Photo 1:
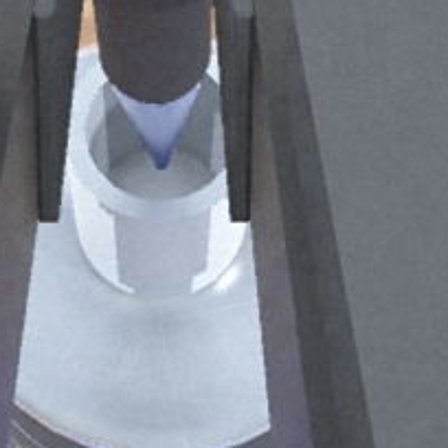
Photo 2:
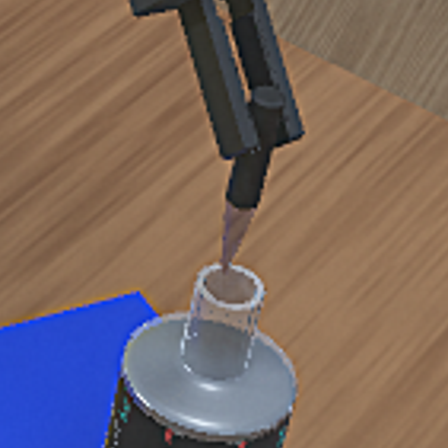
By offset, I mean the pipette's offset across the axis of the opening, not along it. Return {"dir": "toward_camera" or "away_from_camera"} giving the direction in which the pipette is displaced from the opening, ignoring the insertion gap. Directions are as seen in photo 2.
{"dir": "away_from_camera"}

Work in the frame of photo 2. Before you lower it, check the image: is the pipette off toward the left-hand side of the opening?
Yes
